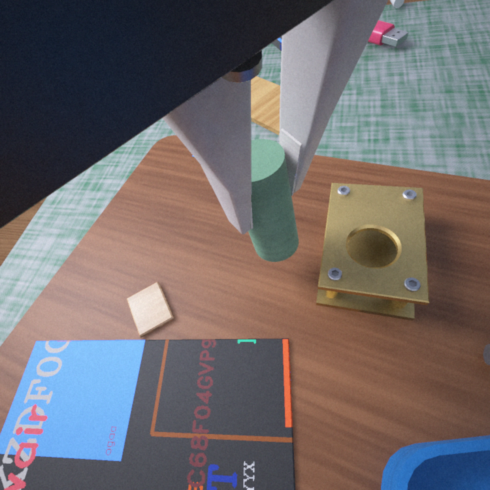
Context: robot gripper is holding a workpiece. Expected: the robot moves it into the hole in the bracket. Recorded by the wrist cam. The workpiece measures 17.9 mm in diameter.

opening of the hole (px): (372, 245)
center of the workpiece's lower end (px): (276, 242)
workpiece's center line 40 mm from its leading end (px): (255, 167)
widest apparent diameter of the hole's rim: 51 px
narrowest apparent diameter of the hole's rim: 39 px
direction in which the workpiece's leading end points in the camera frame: [0.24, 0.53, 0.81]
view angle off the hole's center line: 34°
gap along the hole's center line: 0.3 cm
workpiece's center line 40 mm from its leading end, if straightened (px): (266, 168)
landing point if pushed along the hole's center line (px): (276, 246)
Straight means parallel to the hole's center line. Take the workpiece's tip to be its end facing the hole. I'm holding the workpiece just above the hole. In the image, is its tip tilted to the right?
Yes
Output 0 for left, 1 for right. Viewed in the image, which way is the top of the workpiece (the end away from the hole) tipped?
0
